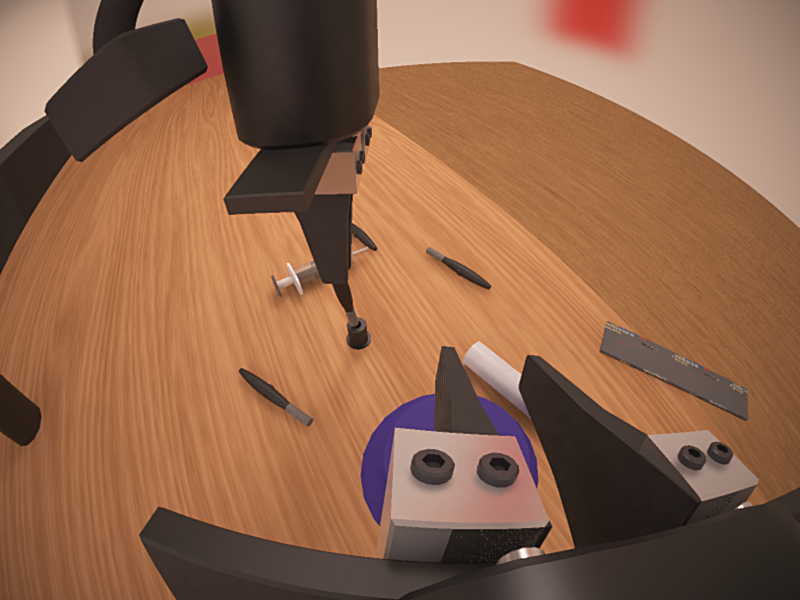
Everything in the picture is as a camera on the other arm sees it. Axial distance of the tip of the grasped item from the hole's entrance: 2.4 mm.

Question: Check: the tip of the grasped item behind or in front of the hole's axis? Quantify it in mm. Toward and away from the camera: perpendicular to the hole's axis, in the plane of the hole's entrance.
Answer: 0 mm
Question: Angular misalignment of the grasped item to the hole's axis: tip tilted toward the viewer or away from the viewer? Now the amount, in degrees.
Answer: away, 10 degrees
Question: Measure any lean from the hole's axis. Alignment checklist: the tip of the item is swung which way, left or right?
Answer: right
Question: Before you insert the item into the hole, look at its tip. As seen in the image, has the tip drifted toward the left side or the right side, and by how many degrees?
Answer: The right side, 5 degrees
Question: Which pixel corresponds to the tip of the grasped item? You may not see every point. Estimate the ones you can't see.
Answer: [354, 322]
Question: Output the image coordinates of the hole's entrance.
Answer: [356, 324]
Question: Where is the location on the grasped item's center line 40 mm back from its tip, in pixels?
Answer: [341, 287]
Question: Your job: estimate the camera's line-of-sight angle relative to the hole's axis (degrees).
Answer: 38 degrees
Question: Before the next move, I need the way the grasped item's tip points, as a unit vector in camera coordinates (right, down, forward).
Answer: [0.06, 0.52, 0.85]
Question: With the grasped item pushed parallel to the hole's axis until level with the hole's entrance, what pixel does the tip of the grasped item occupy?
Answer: [354, 324]
